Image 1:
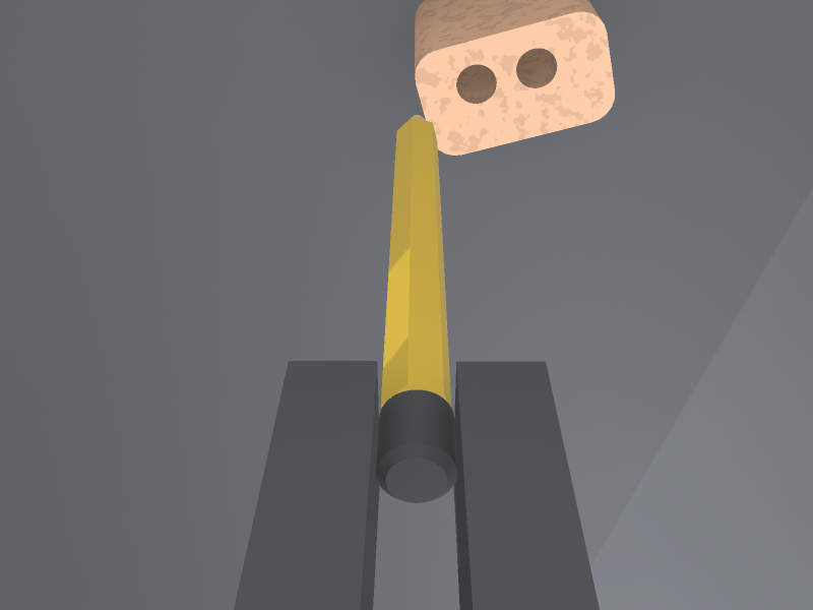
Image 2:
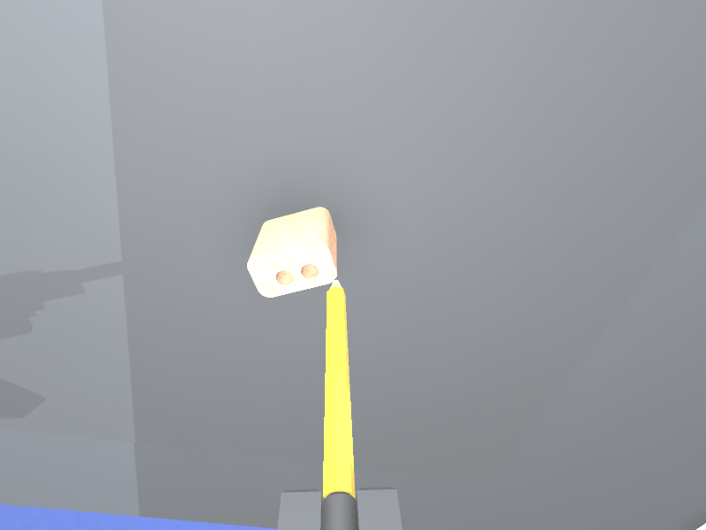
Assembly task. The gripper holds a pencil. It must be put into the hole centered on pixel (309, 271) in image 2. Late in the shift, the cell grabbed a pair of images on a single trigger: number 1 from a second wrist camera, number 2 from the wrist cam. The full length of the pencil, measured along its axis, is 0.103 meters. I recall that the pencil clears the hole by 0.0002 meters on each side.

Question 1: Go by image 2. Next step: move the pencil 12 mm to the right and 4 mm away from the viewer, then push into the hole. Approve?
No. That move goes the wrong way. Move the pencil 12 mm to the left and 4 mm away from the viewer. Then guide it straight in.
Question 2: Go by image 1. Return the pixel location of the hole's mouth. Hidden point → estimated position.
[476, 84]
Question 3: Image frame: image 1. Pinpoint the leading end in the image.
[417, 115]
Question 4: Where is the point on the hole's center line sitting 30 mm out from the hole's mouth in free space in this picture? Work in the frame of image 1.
[486, 142]
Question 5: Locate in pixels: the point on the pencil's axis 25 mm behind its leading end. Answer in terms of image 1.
[417, 164]
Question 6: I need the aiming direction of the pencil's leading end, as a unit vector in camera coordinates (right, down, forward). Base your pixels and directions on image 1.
[0.01, -0.54, 0.84]
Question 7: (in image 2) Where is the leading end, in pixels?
[335, 278]
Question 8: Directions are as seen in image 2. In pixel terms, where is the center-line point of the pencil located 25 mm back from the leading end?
[336, 314]
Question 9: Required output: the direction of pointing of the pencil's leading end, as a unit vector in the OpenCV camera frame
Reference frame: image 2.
[-0.03, -0.54, 0.84]
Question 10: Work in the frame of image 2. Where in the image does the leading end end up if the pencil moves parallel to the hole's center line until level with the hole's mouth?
[335, 266]
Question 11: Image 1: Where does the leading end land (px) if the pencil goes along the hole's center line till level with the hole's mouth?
[417, 96]
